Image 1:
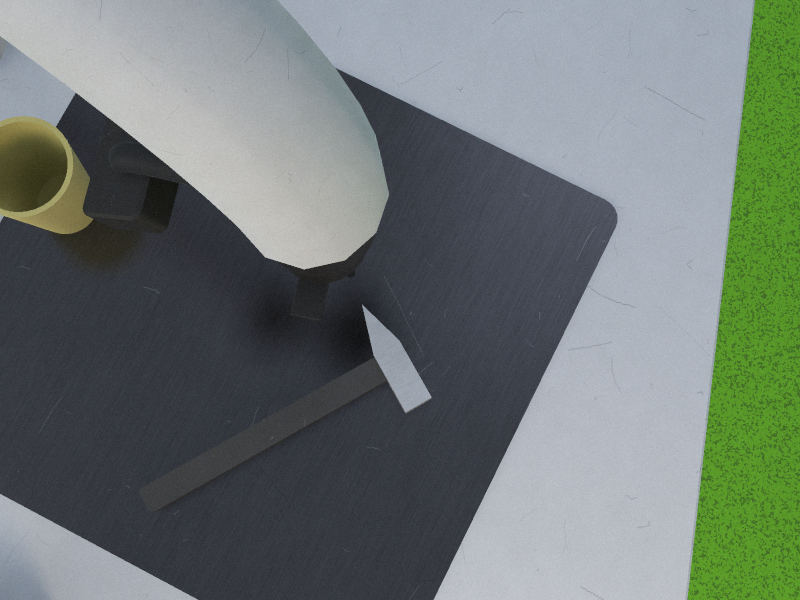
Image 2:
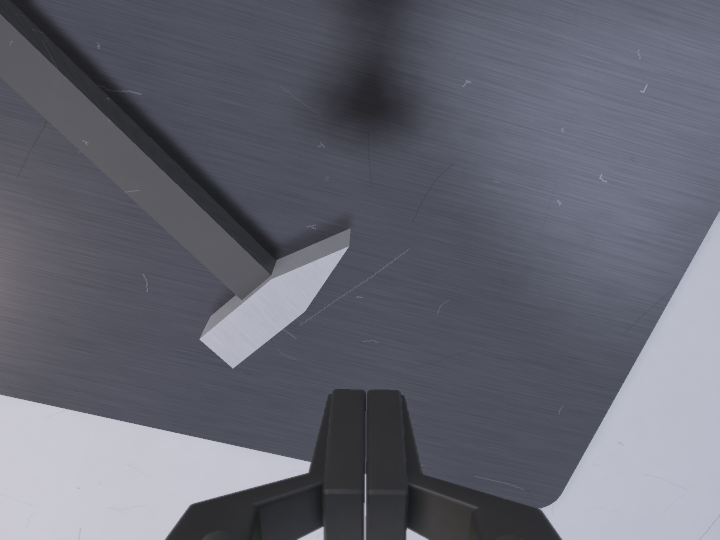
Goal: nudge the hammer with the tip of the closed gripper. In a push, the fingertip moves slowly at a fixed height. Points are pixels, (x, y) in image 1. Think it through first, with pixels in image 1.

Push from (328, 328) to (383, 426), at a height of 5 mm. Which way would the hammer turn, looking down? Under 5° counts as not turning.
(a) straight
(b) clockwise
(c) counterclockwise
Center of mass: (378, 374)
Looking along the push, its line passes 14 mm right of the center of mass.
Pushing on the right turns it counterclockwise.
Answer: c
